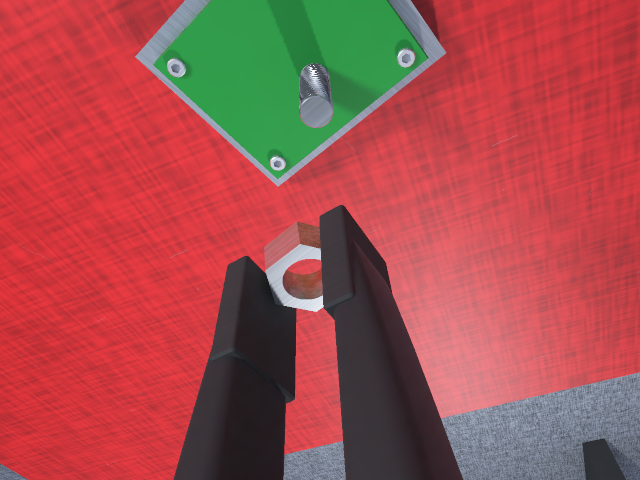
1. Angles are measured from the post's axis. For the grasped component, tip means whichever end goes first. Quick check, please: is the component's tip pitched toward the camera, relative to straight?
No
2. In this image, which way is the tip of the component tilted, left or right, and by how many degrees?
Left, 5 degrees
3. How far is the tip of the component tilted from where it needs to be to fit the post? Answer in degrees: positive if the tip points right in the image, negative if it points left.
-5°
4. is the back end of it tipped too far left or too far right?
right
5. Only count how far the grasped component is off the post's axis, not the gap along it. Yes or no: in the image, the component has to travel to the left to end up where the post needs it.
No
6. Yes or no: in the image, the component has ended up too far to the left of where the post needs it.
Yes
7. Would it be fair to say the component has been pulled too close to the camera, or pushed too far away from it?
pushed
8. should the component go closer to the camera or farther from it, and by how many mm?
closer to the camera, 12 mm
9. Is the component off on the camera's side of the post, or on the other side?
the other side
